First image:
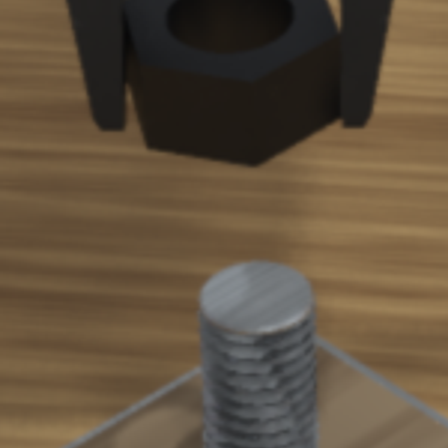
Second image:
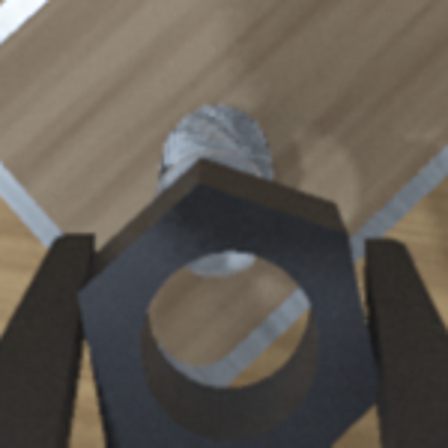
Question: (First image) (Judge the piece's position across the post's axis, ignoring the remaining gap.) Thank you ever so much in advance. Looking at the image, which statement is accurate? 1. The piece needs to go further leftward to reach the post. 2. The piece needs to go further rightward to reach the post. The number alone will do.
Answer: 2
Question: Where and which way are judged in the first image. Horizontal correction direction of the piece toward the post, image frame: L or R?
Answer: R
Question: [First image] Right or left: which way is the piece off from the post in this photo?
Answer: It's off to the left.
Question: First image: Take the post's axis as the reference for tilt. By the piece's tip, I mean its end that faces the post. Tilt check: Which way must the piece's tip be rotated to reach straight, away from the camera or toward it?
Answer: The tip must be rotated 2° toward the camera.
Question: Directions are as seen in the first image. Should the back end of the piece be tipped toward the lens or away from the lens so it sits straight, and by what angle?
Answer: Away from the lens, 2°
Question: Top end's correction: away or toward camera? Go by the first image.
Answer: away
